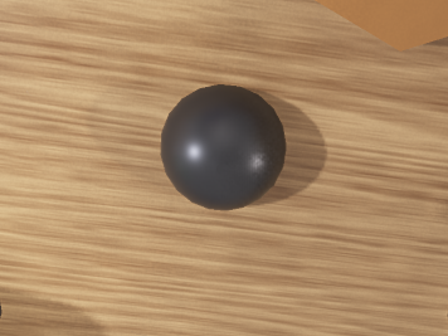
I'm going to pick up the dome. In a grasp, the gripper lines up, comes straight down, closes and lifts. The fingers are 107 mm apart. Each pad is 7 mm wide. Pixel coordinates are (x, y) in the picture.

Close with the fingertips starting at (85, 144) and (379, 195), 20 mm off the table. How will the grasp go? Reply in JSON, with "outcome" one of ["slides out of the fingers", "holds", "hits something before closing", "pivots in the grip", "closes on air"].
{"outcome": "slides out of the fingers"}
